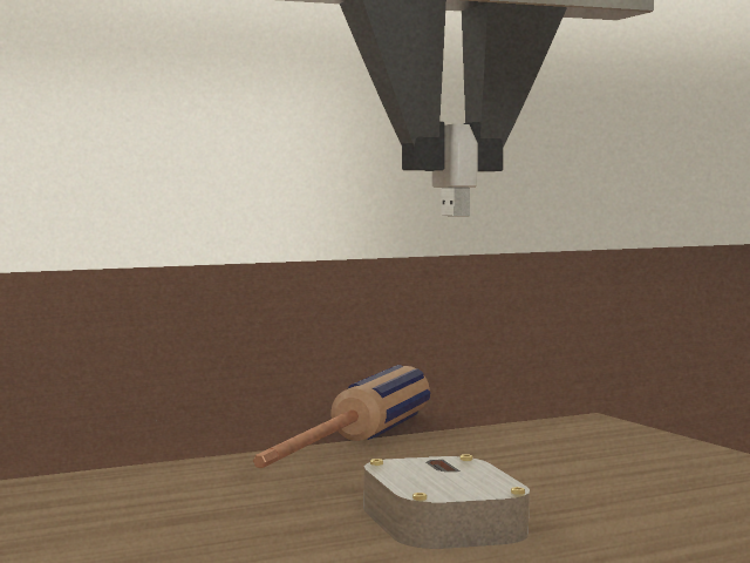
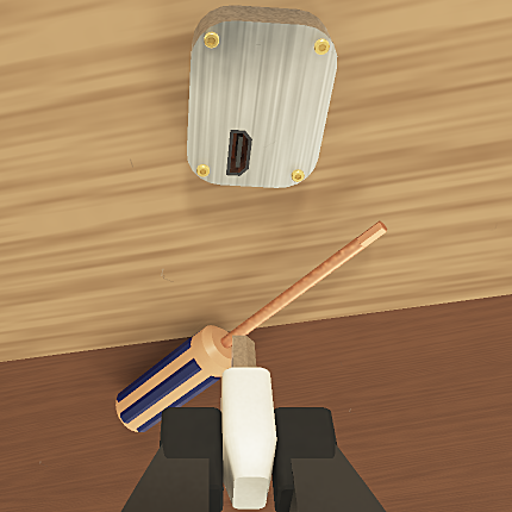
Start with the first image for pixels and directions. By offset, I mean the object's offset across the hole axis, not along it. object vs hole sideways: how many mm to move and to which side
2 mm, left
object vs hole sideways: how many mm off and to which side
2 mm, right
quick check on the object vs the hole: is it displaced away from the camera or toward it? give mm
away from the camera, 2 mm
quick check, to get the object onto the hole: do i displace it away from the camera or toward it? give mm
toward the camera, 2 mm
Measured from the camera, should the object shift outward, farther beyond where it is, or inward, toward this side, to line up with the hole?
Inward
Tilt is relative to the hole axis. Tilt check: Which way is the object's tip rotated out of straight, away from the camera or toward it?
The tip is rotated 2° toward the camera.
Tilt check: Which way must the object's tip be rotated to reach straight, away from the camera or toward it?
The tip must be rotated 2° away from the camera.
